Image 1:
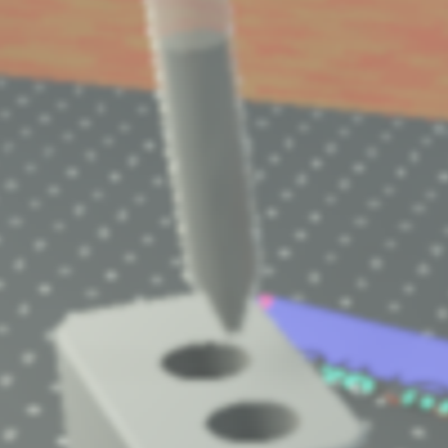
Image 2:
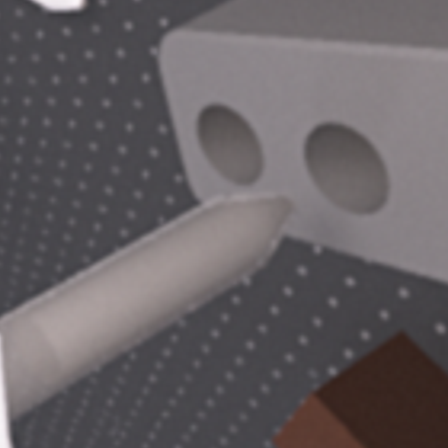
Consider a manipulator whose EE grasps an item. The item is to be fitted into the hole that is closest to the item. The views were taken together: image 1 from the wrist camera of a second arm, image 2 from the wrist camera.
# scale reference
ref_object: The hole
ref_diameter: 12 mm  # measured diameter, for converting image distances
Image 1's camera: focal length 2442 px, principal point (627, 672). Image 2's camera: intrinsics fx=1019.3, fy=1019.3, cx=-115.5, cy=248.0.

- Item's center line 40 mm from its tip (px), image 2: (24, 357)
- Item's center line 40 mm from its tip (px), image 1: (191, 27)
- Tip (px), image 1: (233, 335)
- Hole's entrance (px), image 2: (345, 169)
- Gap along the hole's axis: 4.9 mm
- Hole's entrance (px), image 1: (206, 361)
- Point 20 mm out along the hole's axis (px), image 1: (194, 216)
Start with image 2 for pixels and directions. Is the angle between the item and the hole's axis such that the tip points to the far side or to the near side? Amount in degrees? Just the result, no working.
Far side, 4°
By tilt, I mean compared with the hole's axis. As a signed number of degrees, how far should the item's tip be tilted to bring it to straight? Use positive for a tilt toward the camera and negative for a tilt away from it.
+4°
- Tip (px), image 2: (290, 201)
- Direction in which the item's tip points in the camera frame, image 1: [0.04, 0.85, 0.53]
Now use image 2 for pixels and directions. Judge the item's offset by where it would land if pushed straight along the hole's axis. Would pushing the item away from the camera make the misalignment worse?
Yes
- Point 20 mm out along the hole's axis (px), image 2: (215, 249)
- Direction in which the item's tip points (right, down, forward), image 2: [0.84, -0.43, 0.34]
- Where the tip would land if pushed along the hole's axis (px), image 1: (236, 370)
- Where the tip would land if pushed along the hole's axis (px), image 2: (320, 183)
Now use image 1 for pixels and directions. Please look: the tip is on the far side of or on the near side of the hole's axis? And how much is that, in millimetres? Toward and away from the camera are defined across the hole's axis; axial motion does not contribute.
Near side, 3.2 mm
